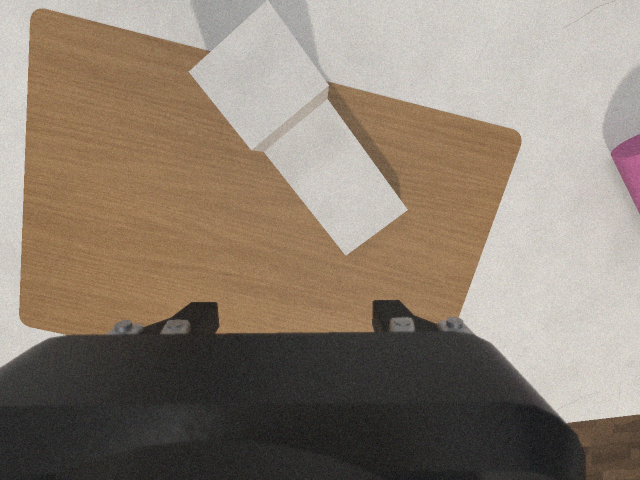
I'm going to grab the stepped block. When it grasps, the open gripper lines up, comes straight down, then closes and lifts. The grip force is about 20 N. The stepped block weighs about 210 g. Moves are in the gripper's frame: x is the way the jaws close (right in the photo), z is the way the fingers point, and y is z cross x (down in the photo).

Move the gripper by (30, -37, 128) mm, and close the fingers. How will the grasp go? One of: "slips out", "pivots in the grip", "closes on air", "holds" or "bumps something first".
bumps something first

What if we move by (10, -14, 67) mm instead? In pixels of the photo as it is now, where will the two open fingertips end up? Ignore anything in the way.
(272, 236) and (373, 234)

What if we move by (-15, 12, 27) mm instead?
(204, 314) and (329, 313)

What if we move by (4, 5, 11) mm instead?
(237, 313) and (378, 312)

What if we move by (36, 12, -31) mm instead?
(317, 401) and (516, 400)

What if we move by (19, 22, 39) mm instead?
(285, 321) and (399, 320)

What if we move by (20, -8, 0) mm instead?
(273, 293) and (430, 291)

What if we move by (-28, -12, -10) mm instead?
(118, 294) and (290, 292)

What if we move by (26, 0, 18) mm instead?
(294, 293) and (428, 292)
